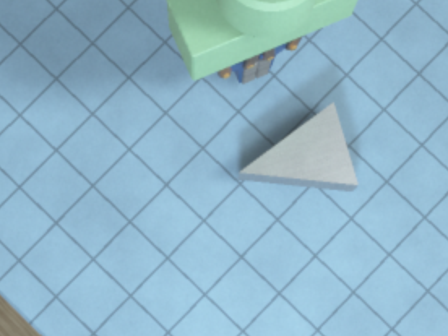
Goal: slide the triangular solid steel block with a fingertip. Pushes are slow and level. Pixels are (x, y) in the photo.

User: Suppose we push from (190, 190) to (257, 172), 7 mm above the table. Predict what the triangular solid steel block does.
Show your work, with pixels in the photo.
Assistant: In the photo, it goes mostly right.
The center of mass is at (308, 157).
The push's line passes through the center of mass.
Pushing right, through the center of mass, slides it with almost no turn.
Answer: It slides along with almost no turn.
